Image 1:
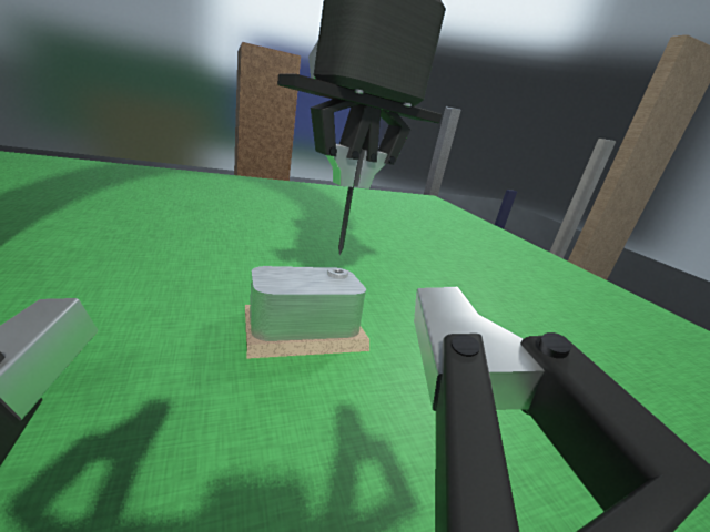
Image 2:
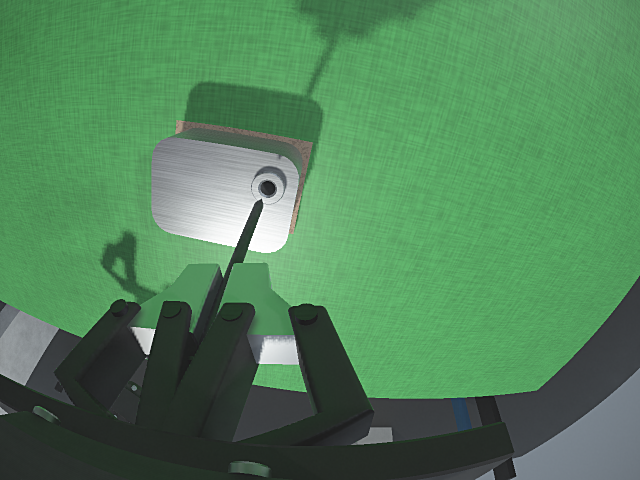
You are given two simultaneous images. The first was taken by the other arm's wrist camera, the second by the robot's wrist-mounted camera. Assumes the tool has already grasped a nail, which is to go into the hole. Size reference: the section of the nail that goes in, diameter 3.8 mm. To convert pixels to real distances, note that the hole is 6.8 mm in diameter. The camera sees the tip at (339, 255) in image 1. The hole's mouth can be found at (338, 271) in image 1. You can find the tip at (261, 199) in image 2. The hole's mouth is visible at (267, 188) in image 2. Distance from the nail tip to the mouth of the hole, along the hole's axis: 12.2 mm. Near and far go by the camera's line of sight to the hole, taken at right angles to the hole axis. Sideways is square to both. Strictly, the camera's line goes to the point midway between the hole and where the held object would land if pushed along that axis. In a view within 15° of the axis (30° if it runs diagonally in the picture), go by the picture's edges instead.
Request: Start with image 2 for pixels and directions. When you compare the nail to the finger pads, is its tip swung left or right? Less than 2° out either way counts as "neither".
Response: neither
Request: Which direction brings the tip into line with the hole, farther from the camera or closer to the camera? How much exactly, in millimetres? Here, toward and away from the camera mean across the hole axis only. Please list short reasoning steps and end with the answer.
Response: Image 2: tip at (261, 199), hole at (267, 188)
Image 1: tip at (339, 255), hole at (338, 271)
Let g be the gap along the axis, d the offset away from image 2's camera, and s the offset to the right in image 2
s ≈ -0.3 mm
In image 2 it looks 4.8 mm out along the axis: 0.35 g + 0.94 d = 4.8
In image 1 it looks 11.3 mm out along the axis: 0.95 g - 0.32 d + 0.01 s = 11.3
Solving: g = 12.1 mm, d = 0.6 mm
=> Closer, 0.6 mm
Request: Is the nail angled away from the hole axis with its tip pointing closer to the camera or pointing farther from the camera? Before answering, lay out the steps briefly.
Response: Tip at (261, 199)
30 mm back along its center line: (245, 239)
If it were straight, that would be at (244, 232)
The difference has a component of 6.6 px farther from the camera
At about 2.71 px/mm, that's 6.6 / 2.71 = 2.4 mm
Its back end leans asin(2.4 / 30) = 5° that way, so its tip points closer to the camera
=> Closer
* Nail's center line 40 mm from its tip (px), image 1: (349, 199)
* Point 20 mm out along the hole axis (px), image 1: (341, 244)
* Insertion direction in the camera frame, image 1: [-0.13, 0.95, 0.30]
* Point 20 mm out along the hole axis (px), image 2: (259, 205)
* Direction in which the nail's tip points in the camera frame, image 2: [0.01, -0.54, 0.84]
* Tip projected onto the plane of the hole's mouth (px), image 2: (266, 189)
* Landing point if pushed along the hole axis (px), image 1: (337, 271)
